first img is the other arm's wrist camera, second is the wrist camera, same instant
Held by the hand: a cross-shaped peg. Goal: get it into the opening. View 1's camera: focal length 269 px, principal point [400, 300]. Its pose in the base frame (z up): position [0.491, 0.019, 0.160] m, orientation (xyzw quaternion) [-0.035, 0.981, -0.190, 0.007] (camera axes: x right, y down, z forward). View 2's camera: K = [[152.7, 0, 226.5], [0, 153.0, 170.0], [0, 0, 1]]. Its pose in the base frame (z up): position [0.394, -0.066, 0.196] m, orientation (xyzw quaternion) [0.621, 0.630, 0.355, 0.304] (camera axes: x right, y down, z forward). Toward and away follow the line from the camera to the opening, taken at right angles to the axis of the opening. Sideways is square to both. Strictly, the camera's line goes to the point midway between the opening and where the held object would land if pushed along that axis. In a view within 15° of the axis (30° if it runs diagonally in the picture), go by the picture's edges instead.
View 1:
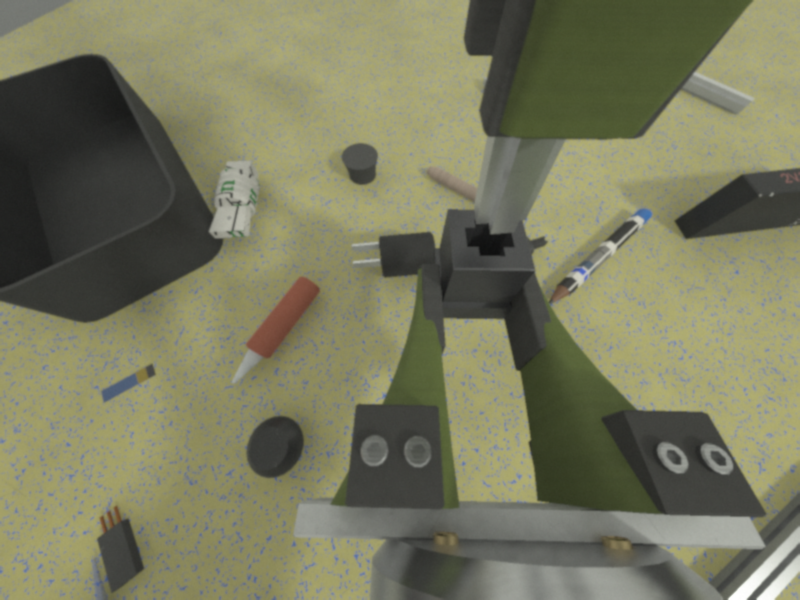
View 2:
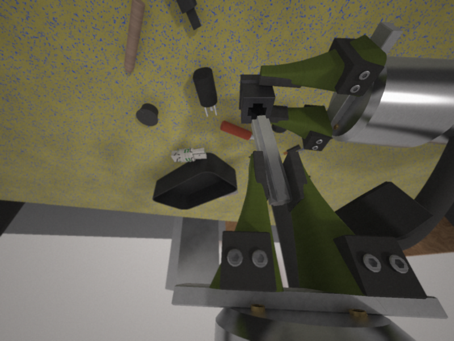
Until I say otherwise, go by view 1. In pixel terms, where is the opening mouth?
[489, 237]

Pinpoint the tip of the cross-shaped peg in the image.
[499, 212]

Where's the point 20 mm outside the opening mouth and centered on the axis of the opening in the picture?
[513, 182]

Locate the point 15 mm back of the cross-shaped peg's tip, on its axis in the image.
[513, 169]

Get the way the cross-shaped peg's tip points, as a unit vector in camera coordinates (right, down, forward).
[0.14, 0.33, 0.94]

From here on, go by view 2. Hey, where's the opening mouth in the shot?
[256, 111]

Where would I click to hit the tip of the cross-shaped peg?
[259, 121]

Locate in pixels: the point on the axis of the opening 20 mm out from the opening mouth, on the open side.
[259, 128]

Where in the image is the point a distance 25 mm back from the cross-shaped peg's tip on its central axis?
[266, 148]

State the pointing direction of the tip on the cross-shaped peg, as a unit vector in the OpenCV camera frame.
[-0.10, -0.89, 0.44]

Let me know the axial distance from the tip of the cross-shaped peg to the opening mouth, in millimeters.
11.5

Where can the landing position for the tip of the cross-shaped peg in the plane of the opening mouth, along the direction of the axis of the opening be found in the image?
[258, 112]

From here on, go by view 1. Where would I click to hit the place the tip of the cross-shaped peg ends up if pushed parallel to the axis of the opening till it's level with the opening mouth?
[486, 240]

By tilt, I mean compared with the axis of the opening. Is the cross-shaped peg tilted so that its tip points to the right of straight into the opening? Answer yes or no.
yes

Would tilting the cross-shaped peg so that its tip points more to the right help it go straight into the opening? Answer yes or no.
no

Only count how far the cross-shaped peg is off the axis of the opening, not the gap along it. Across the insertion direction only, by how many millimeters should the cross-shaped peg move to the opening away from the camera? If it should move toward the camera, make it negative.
+1.7 mm

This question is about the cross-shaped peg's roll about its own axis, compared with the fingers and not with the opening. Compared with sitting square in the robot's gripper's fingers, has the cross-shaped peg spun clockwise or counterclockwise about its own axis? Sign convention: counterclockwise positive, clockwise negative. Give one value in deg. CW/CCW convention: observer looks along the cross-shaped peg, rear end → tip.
-1

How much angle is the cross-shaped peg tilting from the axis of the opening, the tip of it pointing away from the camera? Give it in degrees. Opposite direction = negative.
11

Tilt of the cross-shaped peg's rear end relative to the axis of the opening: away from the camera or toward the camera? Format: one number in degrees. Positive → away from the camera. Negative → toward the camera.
-11
